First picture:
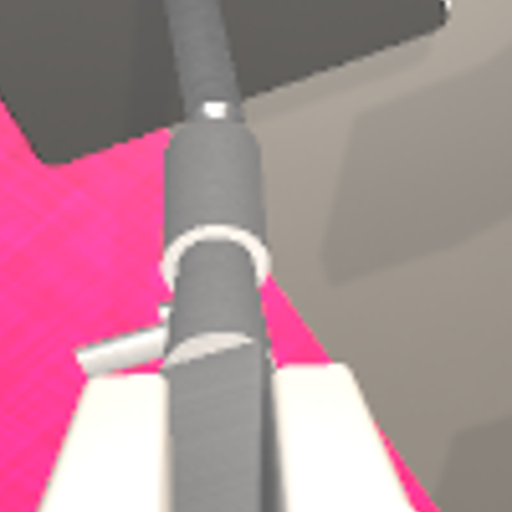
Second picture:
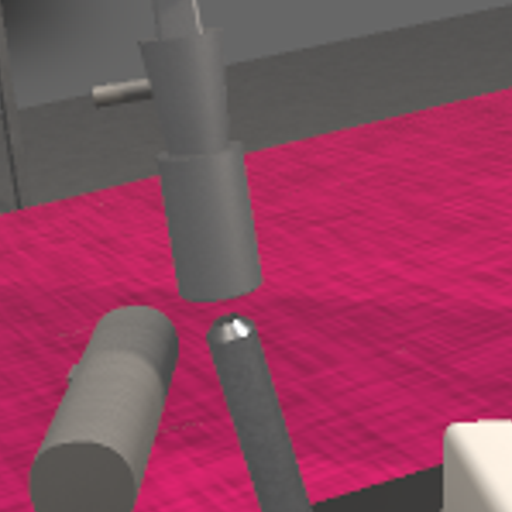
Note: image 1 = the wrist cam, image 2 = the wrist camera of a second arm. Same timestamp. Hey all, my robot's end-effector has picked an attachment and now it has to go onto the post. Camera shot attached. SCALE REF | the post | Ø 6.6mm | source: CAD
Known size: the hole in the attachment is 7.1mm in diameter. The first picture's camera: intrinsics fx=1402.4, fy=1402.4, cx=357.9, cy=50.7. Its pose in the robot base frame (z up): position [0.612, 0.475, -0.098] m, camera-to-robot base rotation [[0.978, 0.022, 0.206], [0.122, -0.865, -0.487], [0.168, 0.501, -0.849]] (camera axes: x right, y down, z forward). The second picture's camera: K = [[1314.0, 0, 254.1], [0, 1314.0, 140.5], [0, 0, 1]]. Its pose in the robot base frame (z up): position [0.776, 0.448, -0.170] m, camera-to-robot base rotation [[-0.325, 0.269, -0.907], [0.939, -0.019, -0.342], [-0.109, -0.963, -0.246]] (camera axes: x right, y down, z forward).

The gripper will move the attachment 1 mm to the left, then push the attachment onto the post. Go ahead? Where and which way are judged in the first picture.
Not yet. That move goes the wrong way. Swing the attachment's rear end 6° to the right and 7° further from the camera, pivoting on its leading end. Shift the attachment 1 mm to the right. Then slide it straight on.
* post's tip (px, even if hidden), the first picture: (218, 132)
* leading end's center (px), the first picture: (212, 155)
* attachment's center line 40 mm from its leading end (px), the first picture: (220, 429)
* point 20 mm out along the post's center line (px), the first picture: (245, 260)
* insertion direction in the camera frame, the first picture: [-0.22, -0.63, 0.75]
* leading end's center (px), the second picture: (221, 289)
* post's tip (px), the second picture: (226, 319)
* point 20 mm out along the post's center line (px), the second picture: (181, 176)
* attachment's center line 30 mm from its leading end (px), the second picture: (184, 60)
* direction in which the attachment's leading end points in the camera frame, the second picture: [0.15, 0.97, 0.17]
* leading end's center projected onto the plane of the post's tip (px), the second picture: (229, 315)
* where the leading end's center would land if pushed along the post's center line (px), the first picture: (208, 133)
